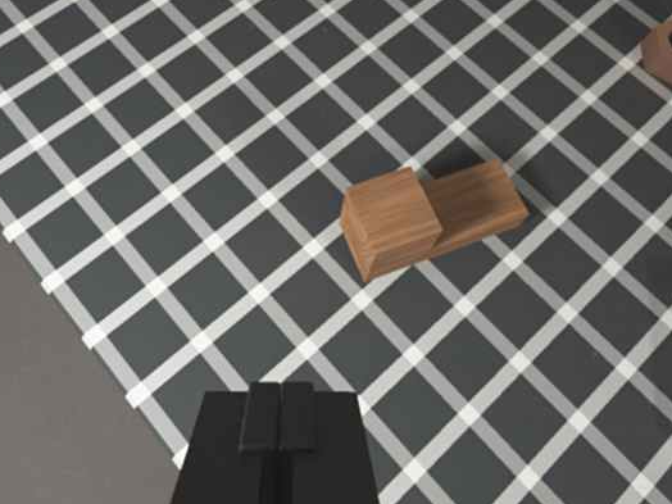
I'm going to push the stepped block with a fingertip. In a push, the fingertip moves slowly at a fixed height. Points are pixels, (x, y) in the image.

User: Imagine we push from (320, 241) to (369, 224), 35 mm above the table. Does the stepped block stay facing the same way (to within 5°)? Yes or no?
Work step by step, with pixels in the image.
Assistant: In the image, it goes mostly right.
The center of mass is at (415, 219). Projected to the push's height, it's at (423, 205).
The push's line passes through the center of mass.
Pushing right, through the center of mass, slides it with almost no turn.
Answer: Yes
